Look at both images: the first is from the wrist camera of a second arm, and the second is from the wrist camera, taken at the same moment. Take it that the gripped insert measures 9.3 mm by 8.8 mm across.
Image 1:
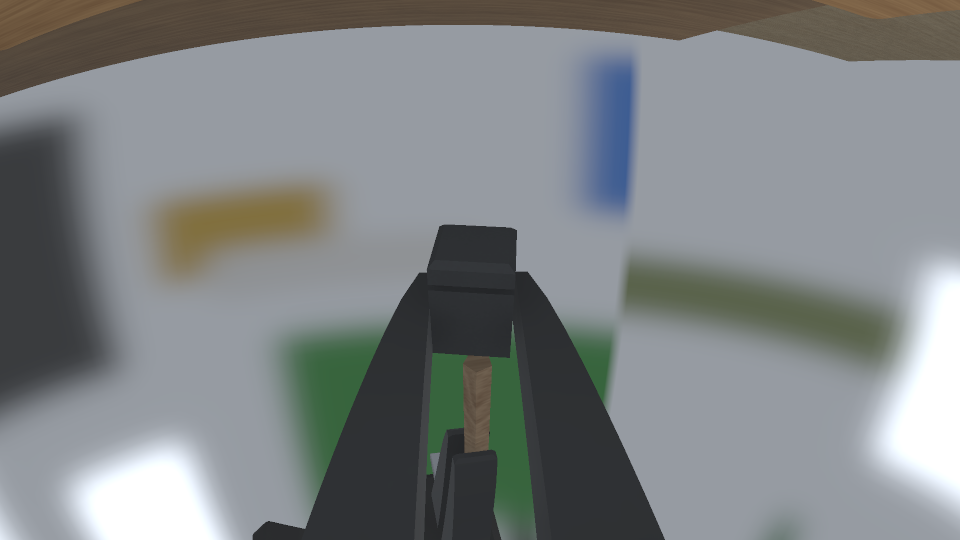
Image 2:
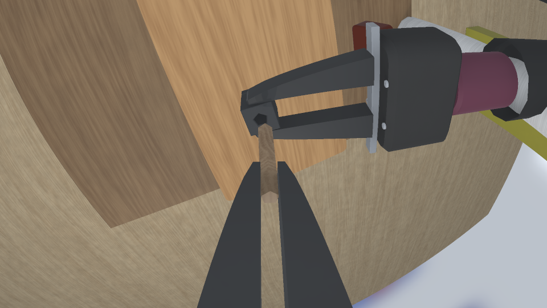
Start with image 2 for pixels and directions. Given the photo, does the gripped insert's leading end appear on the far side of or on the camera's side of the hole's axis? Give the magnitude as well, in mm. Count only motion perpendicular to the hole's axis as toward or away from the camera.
far side, 1 mm
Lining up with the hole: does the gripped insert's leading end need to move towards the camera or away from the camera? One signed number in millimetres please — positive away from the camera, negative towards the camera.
-1
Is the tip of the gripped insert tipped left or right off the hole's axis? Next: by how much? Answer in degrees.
0°
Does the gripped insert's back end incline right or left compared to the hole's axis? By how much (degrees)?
0°
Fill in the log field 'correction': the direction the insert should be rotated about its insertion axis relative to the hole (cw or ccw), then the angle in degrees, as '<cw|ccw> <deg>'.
ccw 17
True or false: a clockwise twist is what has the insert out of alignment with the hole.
True
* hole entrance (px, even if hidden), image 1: (474, 331)
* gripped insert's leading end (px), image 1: (477, 361)
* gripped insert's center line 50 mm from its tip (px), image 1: (476, 449)
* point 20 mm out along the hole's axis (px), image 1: (473, 375)
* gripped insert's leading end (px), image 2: (265, 129)
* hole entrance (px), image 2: (260, 119)
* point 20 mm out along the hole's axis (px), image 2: (261, 136)
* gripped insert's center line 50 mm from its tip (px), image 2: (269, 183)
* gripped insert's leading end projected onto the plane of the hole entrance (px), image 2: (264, 120)
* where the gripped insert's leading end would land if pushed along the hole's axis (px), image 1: (478, 336)
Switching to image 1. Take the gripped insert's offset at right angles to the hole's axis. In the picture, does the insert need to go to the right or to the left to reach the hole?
It needs to go to the left.
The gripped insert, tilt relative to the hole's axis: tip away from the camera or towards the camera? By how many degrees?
0°
